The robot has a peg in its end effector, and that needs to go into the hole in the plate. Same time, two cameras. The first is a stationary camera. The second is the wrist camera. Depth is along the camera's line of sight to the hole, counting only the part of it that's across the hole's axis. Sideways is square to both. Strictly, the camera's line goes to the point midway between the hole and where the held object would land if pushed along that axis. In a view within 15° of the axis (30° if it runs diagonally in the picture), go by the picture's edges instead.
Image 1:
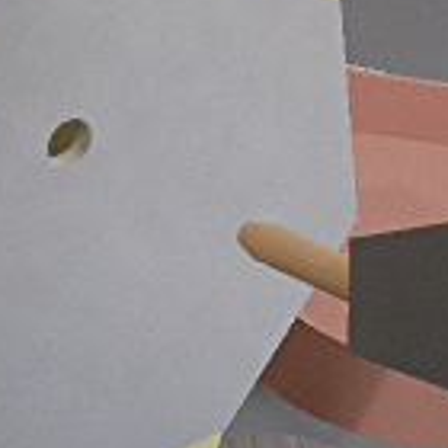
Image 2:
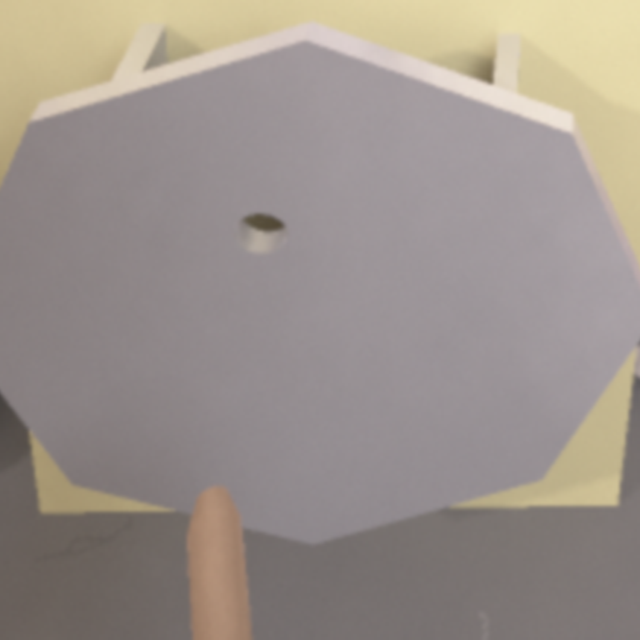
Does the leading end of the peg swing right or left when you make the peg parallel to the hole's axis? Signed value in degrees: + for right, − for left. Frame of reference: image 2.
20.2
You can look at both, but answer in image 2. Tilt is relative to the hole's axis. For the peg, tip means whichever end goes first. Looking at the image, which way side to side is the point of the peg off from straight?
Left
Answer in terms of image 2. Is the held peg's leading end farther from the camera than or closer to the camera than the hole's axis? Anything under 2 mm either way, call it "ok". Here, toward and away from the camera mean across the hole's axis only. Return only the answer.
closer
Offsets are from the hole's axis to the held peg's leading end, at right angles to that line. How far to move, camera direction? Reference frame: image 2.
3 mm away from the camera.
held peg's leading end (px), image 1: (244,232)
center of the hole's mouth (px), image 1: (69,143)
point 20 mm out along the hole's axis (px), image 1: (155,209)
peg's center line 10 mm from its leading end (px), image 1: (315,264)
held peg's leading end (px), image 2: (211,497)
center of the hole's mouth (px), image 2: (260,233)
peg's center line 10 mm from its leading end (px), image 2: (220,606)
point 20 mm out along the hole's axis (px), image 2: (211,391)
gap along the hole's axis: 32 mm
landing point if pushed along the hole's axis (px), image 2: (291,219)
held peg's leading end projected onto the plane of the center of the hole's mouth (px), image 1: (98,123)
